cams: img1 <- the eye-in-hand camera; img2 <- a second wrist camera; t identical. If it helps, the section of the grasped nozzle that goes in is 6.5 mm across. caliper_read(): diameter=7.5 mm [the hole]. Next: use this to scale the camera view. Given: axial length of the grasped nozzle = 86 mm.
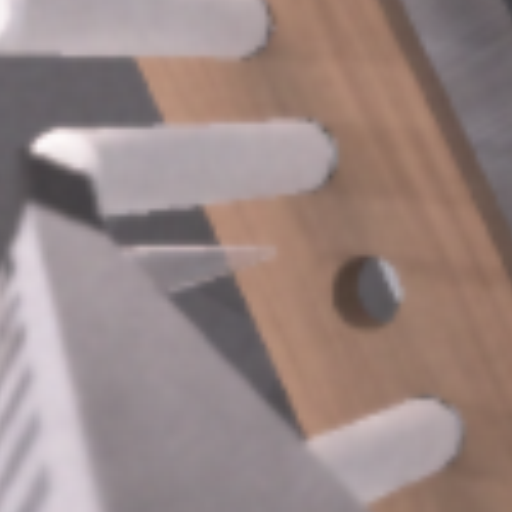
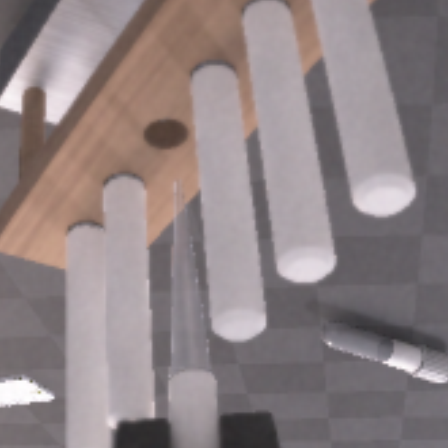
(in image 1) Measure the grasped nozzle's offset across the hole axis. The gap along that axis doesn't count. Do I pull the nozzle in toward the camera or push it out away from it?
Pull it in toward the camera, 8 mm.
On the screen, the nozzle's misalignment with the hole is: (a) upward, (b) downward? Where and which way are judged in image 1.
(a) upward
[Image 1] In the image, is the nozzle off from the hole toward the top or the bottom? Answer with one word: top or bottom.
top
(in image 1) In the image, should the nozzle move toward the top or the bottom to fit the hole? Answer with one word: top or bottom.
bottom
